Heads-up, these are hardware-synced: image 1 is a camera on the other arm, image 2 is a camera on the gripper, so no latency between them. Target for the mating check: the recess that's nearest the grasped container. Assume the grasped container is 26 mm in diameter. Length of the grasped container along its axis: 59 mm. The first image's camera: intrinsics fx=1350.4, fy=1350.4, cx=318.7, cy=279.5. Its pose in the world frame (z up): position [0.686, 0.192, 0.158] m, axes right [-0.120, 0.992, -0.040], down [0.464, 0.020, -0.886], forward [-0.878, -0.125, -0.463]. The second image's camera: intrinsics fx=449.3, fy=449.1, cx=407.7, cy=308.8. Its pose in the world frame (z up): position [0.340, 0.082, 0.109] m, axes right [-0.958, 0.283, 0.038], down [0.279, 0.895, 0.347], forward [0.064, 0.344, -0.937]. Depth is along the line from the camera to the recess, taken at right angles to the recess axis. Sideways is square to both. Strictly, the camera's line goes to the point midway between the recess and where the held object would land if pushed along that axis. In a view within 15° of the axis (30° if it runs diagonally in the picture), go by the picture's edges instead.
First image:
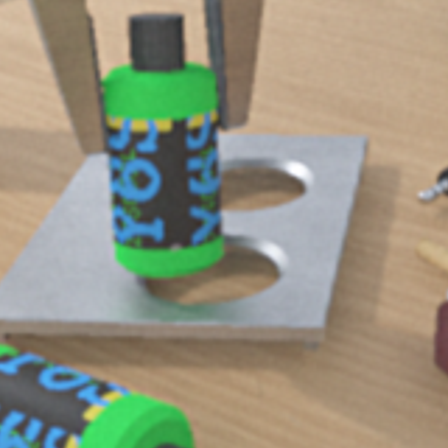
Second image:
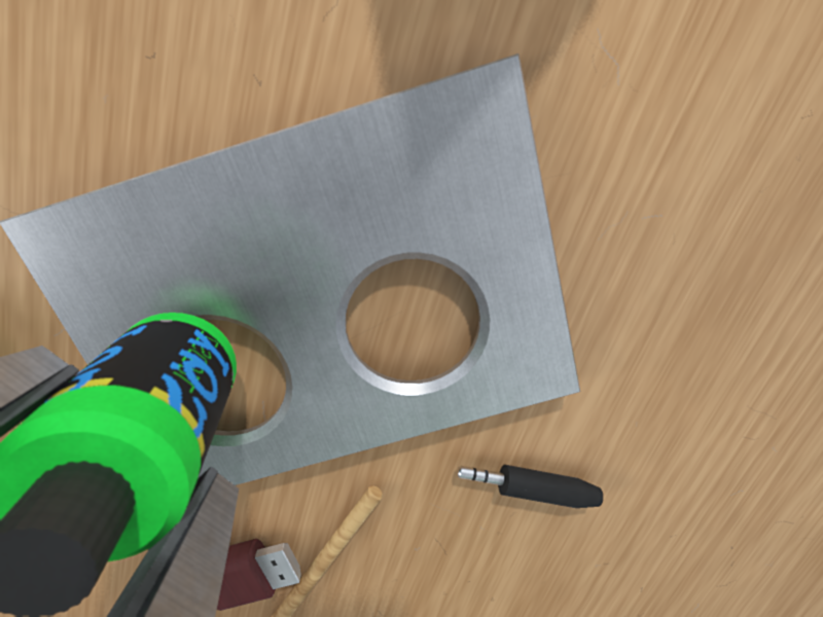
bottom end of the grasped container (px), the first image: (169, 262)
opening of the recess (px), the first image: (211, 267)
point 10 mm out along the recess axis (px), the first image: (208, 230)
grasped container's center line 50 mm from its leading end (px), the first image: (157, 55)
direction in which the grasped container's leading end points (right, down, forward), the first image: [0.02, 0.95, 0.32]
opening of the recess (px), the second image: (216, 384)
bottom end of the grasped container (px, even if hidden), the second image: (180, 362)
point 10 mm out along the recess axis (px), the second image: (201, 406)
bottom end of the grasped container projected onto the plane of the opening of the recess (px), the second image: (185, 356)
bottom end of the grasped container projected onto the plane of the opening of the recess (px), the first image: (170, 274)
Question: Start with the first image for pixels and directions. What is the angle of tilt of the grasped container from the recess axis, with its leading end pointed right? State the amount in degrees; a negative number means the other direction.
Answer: -2
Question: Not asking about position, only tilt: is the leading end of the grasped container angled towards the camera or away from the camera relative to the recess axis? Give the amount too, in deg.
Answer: towards, 9°
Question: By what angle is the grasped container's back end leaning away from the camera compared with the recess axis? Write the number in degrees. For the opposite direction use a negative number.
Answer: 9
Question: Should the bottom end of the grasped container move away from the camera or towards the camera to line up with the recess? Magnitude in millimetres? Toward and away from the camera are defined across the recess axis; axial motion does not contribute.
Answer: away, 1.4 mm
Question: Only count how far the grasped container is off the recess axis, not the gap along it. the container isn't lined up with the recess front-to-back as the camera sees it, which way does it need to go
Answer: back, away from the camera
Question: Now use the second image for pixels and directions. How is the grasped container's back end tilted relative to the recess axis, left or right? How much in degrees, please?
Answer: right, 5°
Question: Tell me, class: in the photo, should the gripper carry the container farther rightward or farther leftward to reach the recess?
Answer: It should carry it farther rightward.
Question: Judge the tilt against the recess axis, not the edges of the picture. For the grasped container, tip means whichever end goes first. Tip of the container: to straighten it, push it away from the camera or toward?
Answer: Toward
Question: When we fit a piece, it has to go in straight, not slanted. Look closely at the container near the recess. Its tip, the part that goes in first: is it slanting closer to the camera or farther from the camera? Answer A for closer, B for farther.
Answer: B
